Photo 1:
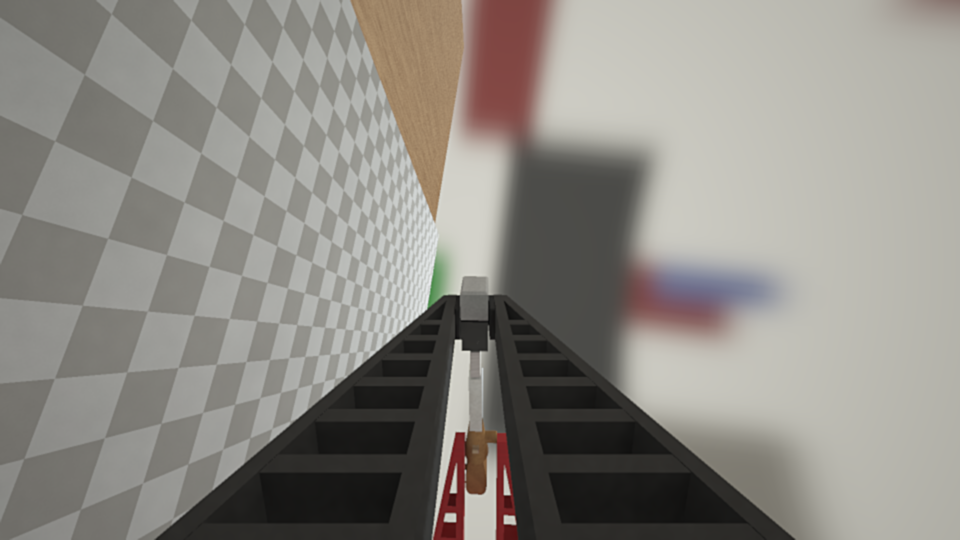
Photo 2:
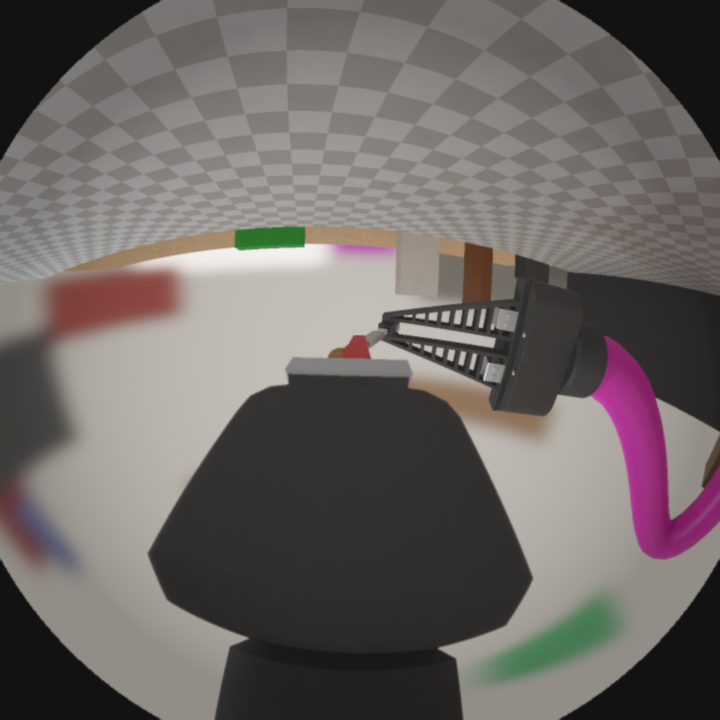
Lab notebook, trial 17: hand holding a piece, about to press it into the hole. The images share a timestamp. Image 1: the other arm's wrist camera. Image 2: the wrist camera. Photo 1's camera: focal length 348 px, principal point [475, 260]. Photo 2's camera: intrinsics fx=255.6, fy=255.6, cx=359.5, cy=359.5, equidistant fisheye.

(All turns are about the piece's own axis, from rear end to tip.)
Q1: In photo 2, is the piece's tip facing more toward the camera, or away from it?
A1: Away
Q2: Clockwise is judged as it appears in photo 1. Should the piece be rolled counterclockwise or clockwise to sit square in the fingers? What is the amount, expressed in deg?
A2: 0°
